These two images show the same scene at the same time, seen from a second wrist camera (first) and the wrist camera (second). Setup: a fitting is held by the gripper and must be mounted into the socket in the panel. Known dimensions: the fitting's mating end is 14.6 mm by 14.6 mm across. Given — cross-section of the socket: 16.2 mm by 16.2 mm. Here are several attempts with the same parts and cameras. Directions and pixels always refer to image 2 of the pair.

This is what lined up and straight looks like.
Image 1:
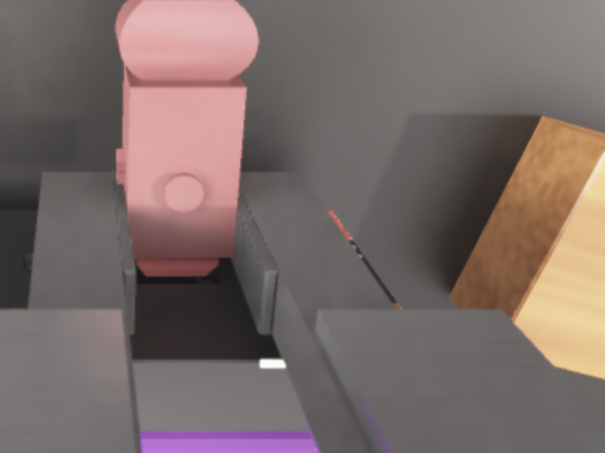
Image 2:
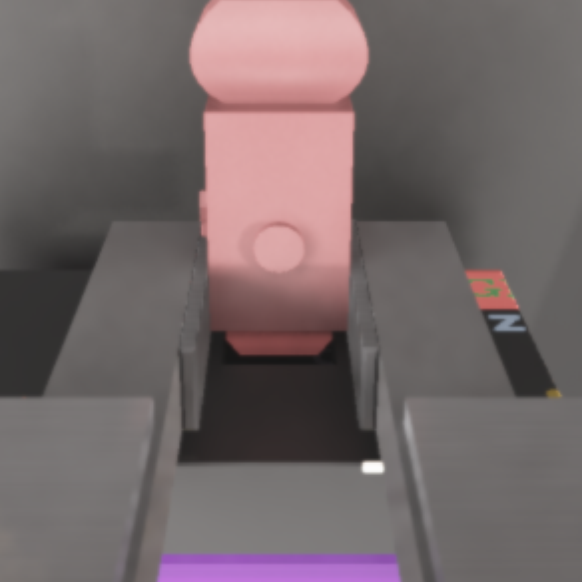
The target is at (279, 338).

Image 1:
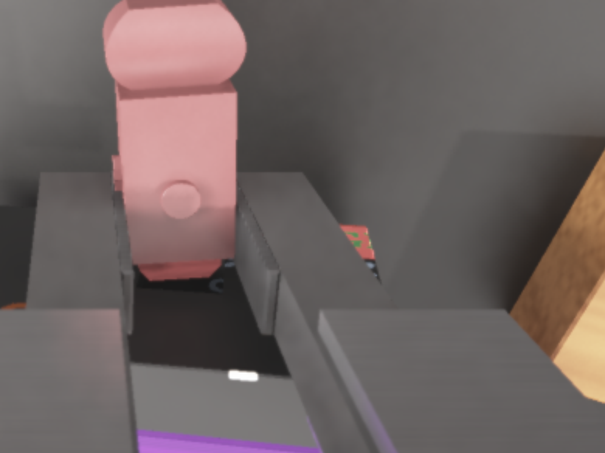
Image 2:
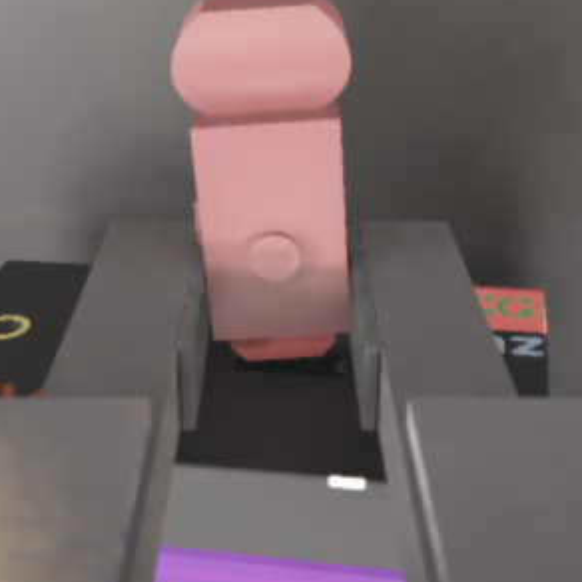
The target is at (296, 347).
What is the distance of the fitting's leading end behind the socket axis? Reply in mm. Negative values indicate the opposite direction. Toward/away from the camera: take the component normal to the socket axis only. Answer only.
-5

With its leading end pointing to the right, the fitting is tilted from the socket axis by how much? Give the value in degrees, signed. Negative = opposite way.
+2

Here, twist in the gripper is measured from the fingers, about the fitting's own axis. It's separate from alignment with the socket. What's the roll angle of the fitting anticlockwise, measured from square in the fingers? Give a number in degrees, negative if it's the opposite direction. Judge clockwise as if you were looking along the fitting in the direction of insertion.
0

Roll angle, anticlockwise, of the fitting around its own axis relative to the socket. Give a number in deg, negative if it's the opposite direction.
+11
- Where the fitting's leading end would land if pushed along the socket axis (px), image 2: (285, 363)
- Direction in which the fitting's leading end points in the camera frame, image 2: [0.07, 0.90, 0.43]

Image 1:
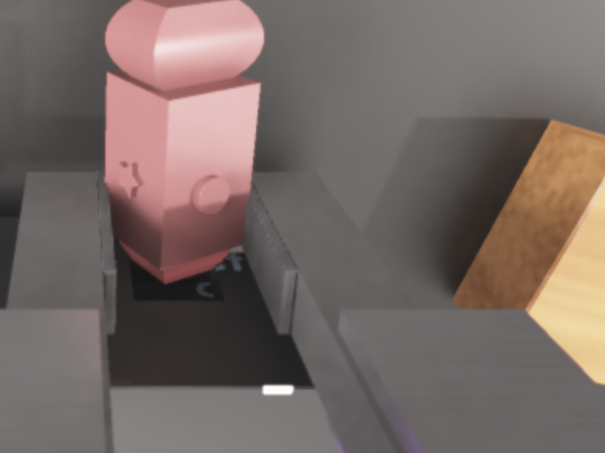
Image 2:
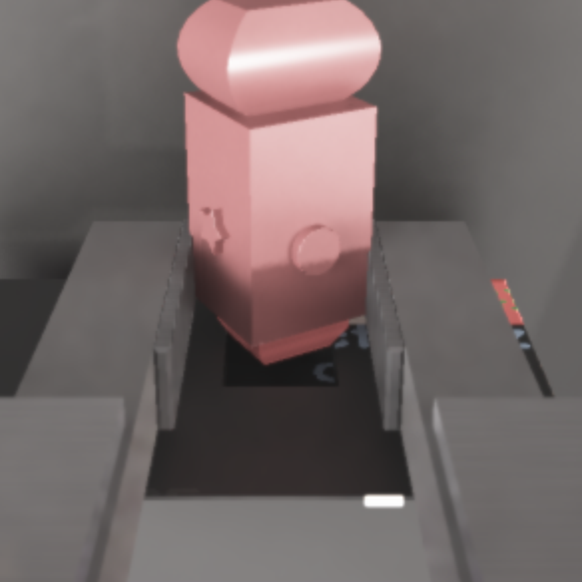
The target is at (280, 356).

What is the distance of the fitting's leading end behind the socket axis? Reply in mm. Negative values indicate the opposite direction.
+3

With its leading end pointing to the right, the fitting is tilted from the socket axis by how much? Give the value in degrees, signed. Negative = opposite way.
0

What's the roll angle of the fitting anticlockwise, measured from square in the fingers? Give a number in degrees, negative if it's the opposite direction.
+30

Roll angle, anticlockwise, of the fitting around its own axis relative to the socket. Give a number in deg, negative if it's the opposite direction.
+30
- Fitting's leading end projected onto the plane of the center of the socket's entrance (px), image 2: (278, 345)
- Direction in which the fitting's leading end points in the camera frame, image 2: [0.00, 0.91, 0.42]

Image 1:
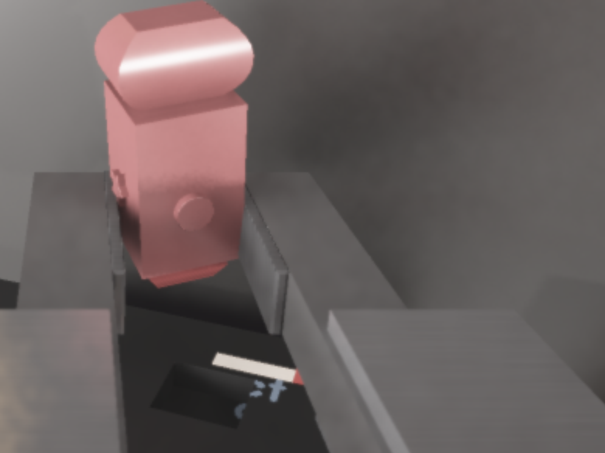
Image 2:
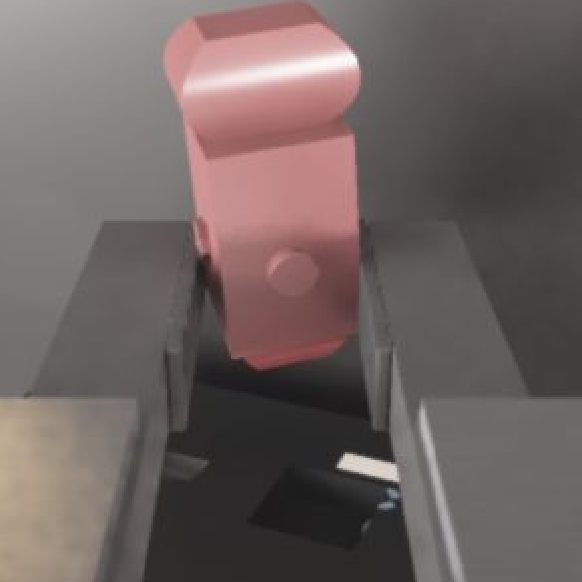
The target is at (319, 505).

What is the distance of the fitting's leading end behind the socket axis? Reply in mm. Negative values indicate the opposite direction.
+11

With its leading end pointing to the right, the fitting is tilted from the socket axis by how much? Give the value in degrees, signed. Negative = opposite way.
+4

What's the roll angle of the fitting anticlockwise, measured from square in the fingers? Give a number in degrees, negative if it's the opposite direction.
+14
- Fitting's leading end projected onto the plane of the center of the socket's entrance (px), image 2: (285, 461)
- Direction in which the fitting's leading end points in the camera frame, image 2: [0.08, 0.84, 0.53]
